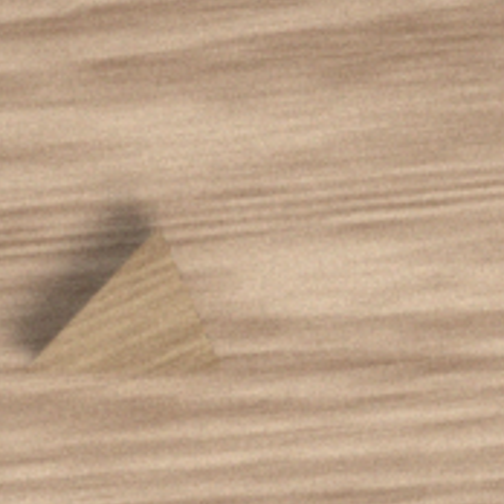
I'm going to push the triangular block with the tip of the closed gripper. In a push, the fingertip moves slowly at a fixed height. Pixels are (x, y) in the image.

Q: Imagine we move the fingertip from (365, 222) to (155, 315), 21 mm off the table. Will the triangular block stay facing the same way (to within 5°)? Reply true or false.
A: true
